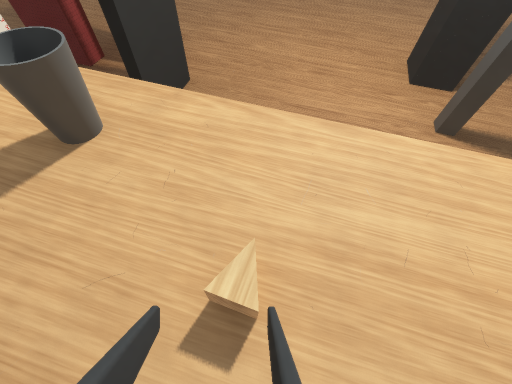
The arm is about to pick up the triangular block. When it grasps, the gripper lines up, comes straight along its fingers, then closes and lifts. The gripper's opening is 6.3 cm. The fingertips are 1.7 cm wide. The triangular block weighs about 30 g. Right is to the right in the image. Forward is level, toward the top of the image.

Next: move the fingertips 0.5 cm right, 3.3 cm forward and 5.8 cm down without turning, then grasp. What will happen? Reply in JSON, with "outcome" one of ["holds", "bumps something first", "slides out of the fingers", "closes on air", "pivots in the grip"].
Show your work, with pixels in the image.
Open fingertips: [193, 285] and [267, 285]
Their height above the table: 2.3 cm
Way in: clear.
The fingers overlap it by 2.7 cm from their tips.
Width at the pads: 4.2 cm
Once gripped, the pads press on it head-on.
Weight: about 30 g
Center of mass: [239, 283]
The pads can hold that.
Answer: {"outcome": "holds"}

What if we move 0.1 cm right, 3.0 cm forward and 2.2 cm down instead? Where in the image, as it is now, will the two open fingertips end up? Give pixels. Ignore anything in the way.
[178, 276] and [264, 277]

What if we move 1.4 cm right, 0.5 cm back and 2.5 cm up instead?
[171, 321] and [298, 321]

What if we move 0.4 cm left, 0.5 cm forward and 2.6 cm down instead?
[165, 314] and [258, 314]

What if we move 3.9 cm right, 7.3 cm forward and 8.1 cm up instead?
[227, 126] and [354, 130]

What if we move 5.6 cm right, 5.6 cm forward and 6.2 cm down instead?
[253, 261] and [321, 261]

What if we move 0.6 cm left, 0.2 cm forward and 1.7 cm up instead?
[140, 308] and [258, 309]

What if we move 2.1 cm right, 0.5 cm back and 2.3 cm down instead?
[200, 331] and [297, 332]
